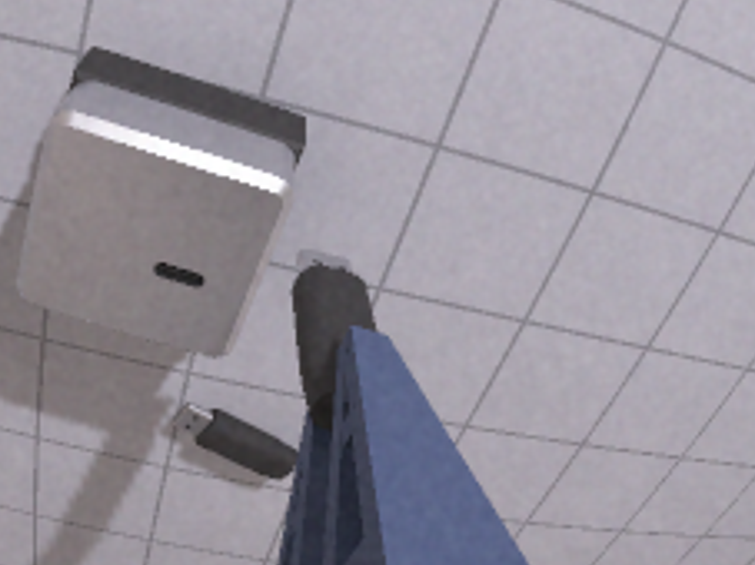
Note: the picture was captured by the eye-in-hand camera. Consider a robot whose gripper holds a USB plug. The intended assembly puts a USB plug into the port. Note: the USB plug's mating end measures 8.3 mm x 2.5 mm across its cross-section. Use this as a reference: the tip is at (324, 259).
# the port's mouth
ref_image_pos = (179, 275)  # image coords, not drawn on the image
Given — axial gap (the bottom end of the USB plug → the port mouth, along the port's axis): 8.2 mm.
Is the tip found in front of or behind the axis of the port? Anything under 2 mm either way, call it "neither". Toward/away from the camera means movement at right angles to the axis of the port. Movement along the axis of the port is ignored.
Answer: In front
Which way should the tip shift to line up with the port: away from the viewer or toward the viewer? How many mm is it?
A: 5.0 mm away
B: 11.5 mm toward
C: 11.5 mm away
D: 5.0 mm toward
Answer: C
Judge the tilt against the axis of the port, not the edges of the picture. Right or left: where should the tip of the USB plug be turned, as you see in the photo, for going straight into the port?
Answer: right
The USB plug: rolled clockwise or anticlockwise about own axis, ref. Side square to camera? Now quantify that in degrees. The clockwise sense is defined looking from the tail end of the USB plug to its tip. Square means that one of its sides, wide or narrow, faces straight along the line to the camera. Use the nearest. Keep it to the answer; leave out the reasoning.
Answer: 29° clockwise
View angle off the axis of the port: 36°
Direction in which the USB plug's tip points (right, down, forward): [-0.14, -0.57, 0.81]
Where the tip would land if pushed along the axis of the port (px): (323, 230)
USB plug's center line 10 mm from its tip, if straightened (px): (325, 299)
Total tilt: 5°
